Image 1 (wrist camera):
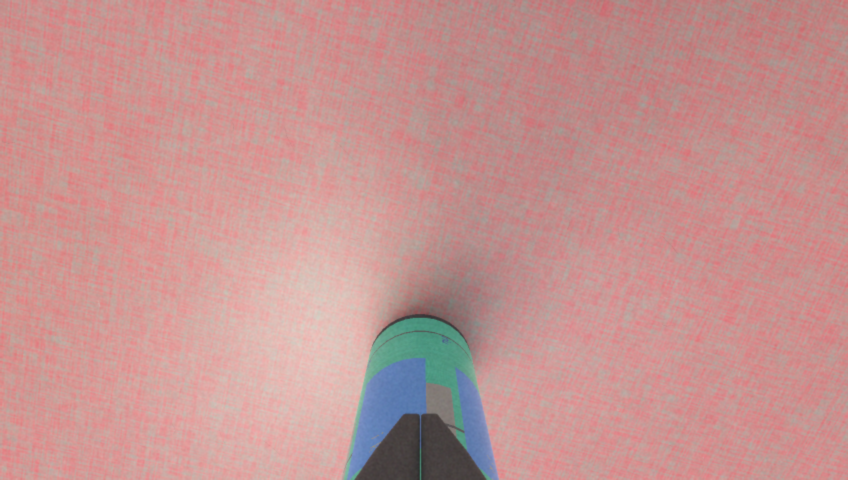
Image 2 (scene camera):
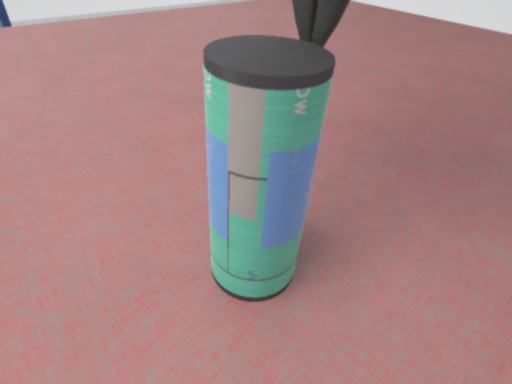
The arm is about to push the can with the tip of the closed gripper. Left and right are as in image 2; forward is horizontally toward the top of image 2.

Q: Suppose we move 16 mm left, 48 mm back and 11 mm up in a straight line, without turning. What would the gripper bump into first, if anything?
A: The can
